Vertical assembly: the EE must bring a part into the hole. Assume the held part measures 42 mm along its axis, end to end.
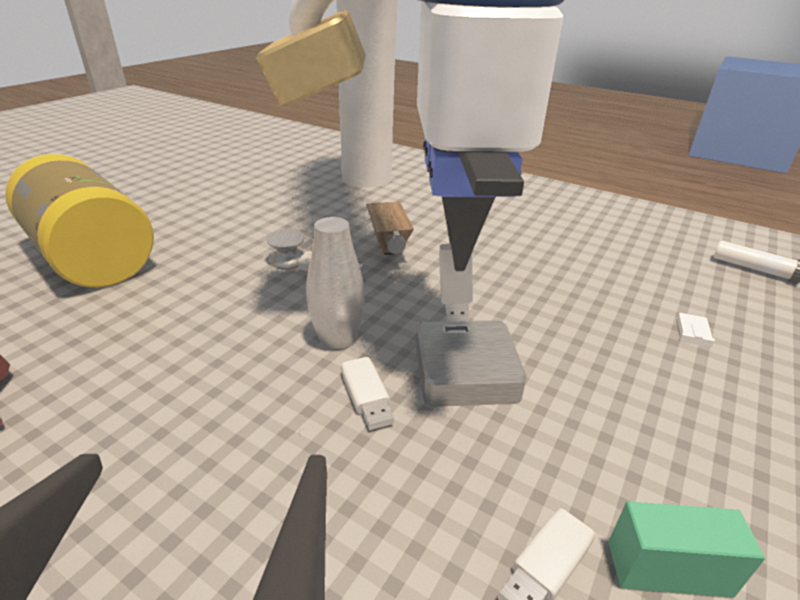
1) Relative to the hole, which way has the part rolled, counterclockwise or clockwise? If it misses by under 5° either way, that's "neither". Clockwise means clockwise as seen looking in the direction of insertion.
clockwise
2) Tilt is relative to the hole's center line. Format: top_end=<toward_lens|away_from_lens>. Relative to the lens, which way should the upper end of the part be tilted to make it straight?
top_end=toward_lens
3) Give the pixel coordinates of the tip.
(457, 319)
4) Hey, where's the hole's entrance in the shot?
(456, 329)
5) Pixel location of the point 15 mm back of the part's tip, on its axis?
(456, 295)
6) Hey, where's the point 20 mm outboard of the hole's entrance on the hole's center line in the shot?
(459, 298)
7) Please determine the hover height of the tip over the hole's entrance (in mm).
6
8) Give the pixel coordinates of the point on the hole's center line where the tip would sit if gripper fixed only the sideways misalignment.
(457, 319)
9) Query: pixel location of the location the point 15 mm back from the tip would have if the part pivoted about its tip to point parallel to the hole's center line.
(460, 296)
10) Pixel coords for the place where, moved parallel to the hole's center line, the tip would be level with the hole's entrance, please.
(456, 329)
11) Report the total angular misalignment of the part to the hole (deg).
8
